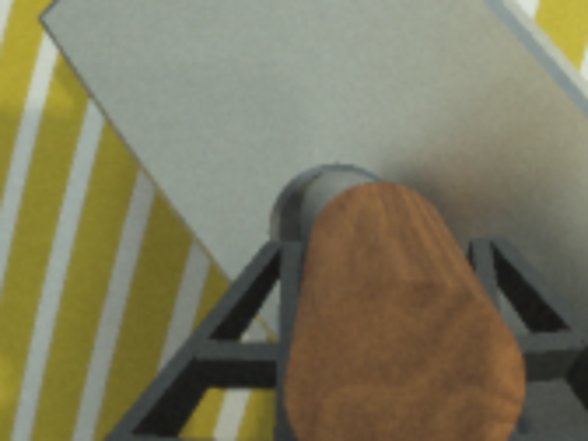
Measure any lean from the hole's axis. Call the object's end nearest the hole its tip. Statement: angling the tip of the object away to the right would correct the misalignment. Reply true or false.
true

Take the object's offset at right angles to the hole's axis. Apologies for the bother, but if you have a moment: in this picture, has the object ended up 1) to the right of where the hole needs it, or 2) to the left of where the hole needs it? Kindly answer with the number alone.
1
